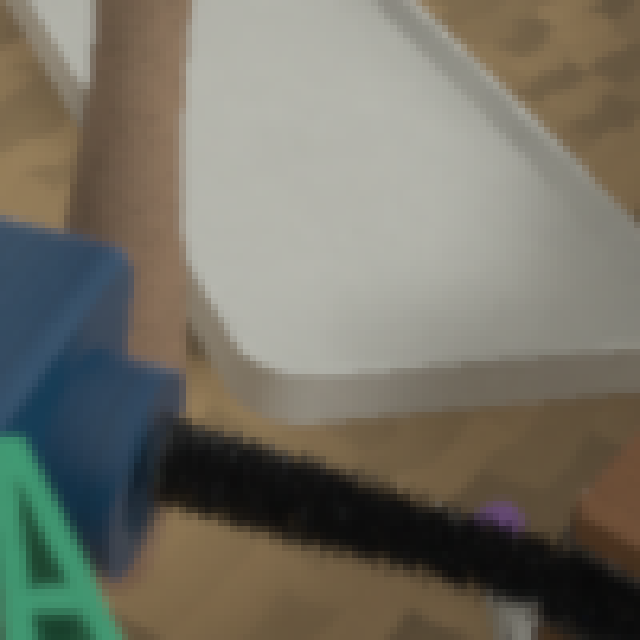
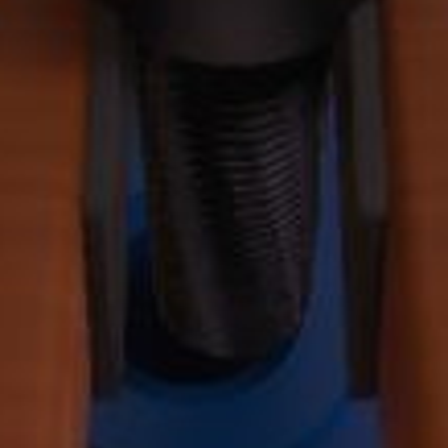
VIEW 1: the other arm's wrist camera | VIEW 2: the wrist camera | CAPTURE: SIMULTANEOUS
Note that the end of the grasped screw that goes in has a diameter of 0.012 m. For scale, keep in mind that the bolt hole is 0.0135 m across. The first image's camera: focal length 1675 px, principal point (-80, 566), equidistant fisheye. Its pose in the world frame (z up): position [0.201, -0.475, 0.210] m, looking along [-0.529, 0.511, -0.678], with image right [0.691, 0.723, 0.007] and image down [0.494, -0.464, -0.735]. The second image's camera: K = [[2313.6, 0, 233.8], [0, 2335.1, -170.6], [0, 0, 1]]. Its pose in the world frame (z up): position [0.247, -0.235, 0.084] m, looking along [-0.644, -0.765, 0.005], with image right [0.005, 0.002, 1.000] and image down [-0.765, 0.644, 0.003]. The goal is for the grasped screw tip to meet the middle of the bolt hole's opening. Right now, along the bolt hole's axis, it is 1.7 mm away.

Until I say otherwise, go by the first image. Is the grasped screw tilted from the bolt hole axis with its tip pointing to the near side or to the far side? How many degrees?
0.7° to the near side

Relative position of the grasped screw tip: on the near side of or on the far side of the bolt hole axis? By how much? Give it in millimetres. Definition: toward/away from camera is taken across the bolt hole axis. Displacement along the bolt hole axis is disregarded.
2 mm to the near side

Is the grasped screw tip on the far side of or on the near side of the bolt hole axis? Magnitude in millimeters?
2 mm to the near side
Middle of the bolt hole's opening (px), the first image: (147, 476)
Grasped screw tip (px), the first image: (163, 459)
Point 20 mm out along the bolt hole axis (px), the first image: (304, 523)
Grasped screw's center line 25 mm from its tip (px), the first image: (363, 519)
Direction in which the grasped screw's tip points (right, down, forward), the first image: [-0.91, -0.29, 0.30]
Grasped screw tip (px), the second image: (233, 283)
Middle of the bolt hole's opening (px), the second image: (191, 290)
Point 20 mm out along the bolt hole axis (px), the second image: (188, 196)
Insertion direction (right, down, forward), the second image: [-0.01, 0.49, 0.87]
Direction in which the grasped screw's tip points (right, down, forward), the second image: [0.00, 0.48, 0.88]
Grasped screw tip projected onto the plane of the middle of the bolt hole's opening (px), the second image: (233, 291)
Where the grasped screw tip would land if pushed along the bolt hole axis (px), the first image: (150, 455)
